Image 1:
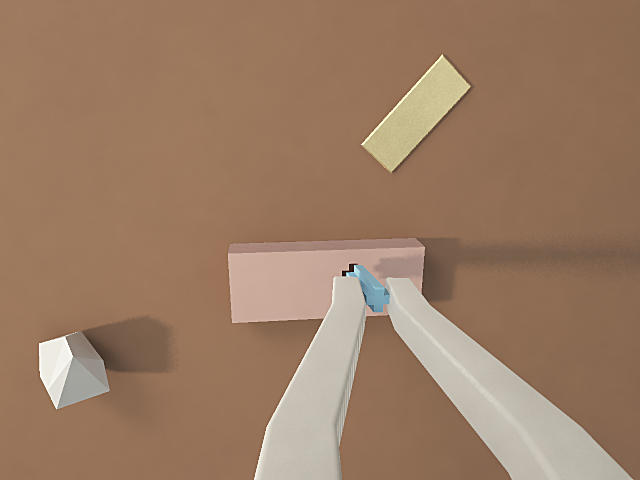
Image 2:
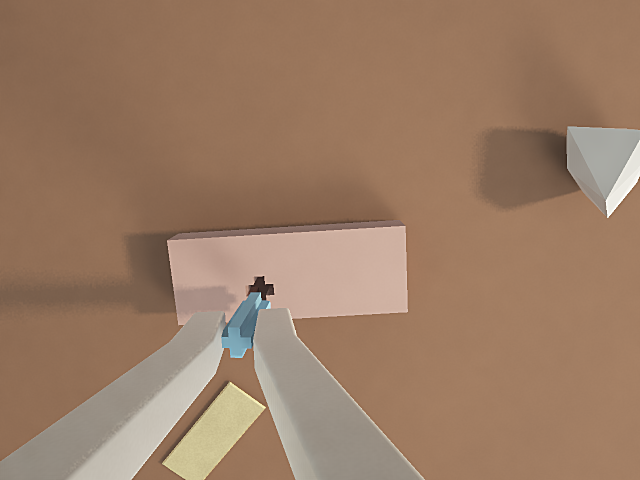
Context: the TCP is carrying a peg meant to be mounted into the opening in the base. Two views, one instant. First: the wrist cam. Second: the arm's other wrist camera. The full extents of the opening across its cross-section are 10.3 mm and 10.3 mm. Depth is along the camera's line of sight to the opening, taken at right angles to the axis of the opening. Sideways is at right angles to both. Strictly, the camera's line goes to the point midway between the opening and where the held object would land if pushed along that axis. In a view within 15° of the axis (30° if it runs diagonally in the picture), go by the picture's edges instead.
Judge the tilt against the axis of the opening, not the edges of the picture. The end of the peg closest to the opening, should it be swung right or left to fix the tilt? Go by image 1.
It should be swung right.
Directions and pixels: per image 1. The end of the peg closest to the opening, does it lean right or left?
It leans left.
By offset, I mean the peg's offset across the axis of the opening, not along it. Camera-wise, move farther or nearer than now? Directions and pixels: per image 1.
Farther
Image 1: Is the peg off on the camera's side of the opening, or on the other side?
the camera's side
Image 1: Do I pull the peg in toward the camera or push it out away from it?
Push it out away from the camera, 2 mm.
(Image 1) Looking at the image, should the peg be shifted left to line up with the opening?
Yes
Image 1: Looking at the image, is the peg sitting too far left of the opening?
No
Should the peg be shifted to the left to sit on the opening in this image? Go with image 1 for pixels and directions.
Yes
